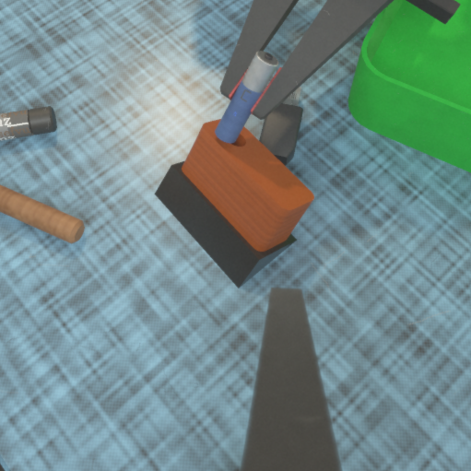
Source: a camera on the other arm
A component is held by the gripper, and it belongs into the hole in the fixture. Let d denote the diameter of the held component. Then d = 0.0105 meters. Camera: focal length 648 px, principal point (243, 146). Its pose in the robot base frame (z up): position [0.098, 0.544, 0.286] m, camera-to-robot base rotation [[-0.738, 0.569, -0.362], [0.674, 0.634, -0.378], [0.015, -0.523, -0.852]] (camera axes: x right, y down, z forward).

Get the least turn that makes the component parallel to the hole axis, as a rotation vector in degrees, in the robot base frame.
[0, 1, 0]

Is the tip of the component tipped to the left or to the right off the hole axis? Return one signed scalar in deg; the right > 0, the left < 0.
-1

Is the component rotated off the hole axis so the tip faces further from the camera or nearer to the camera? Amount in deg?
1° nearer

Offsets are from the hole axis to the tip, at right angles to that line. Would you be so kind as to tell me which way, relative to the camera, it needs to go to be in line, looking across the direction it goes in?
Away from the camera

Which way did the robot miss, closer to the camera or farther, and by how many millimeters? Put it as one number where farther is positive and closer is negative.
-6.1 mm

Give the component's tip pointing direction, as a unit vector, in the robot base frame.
[0.54, -0.02, -0.84]
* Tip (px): (225, 136)
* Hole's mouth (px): (234, 138)
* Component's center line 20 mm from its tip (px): (243, 102)
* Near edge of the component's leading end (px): (222, 141)
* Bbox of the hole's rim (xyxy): [223, 130, 245, 146]
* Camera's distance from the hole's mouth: 30.1 cm
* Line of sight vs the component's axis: 58°
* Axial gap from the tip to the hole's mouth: 2.6 mm
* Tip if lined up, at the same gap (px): (237, 134)
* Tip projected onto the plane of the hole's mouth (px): (223, 140)
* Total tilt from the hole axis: 1°
